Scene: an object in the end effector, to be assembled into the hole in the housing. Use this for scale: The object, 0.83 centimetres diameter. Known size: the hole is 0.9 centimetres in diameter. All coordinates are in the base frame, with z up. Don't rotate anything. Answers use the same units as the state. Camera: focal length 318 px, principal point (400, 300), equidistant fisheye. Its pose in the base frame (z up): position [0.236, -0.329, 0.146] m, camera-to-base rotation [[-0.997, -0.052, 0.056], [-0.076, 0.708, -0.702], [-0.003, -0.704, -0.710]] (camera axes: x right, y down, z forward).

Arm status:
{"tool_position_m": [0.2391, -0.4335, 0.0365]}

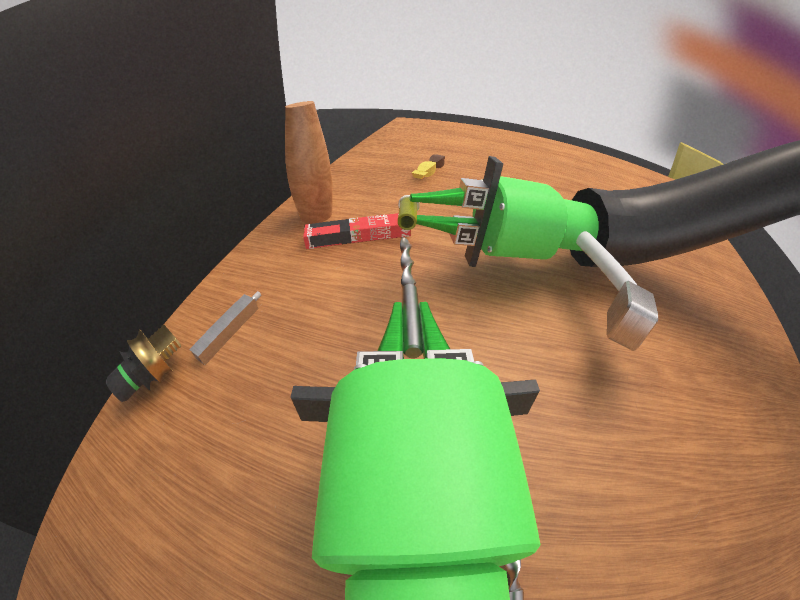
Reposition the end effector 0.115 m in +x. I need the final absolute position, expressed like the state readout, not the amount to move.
[0.3541, -0.4335, 0.0365]
